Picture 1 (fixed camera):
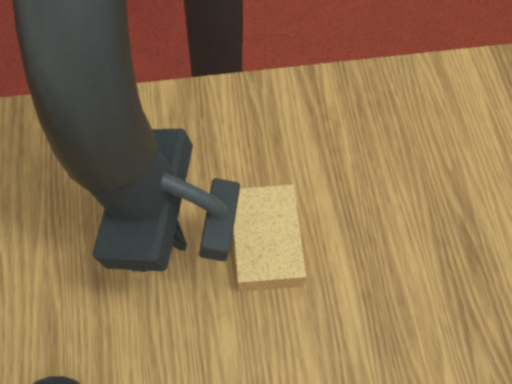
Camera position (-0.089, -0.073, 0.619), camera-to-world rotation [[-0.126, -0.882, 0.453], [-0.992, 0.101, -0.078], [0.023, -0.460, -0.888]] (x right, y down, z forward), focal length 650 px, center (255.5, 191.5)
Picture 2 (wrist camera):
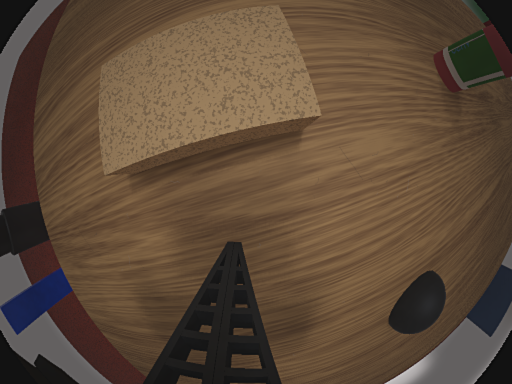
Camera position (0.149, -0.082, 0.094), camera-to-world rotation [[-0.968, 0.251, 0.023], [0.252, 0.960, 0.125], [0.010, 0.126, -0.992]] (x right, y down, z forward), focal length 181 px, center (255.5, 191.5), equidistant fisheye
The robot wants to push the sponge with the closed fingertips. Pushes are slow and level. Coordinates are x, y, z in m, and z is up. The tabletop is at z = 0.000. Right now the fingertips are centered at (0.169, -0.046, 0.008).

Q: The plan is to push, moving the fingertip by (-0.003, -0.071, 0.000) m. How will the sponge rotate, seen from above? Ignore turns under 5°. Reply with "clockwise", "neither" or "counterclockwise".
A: neither
